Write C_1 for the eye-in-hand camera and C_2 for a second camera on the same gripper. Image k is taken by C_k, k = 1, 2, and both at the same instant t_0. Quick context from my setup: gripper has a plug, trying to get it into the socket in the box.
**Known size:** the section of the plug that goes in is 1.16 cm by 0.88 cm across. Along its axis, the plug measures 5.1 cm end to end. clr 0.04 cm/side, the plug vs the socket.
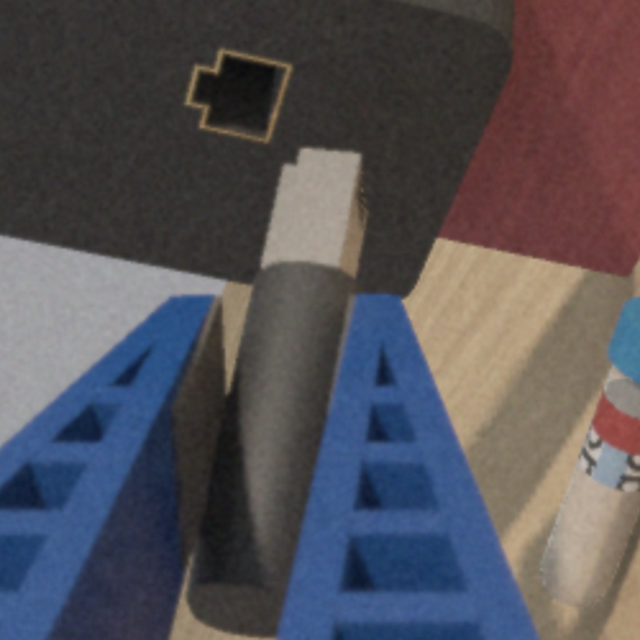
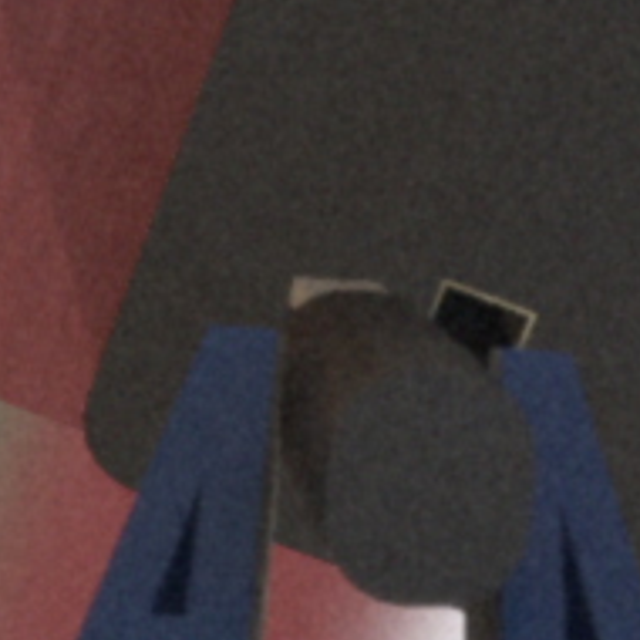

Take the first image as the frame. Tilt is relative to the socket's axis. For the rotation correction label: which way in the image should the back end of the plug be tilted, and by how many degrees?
Right, 4.2°
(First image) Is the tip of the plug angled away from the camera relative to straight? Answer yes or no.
no
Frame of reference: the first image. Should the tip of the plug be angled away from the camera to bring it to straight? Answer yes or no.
yes
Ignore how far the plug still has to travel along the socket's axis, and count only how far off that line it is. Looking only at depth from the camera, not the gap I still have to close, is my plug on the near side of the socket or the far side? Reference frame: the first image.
It's on the far side.
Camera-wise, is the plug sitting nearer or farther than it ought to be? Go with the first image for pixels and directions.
farther
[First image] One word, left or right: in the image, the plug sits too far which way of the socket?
right
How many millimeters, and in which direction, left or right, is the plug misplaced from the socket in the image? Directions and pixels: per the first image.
11 mm, right
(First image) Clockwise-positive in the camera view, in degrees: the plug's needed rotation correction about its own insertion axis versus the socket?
16.9°
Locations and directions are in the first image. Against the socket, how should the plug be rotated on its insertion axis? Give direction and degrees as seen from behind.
Clockwise 16.9°
